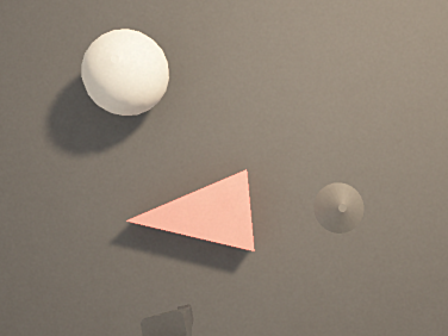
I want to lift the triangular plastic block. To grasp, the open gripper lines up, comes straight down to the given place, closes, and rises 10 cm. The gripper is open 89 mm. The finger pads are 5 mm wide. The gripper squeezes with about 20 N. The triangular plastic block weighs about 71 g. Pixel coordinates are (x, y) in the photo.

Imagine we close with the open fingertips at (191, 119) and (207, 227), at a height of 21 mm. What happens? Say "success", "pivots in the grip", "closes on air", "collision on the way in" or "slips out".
collision on the way in
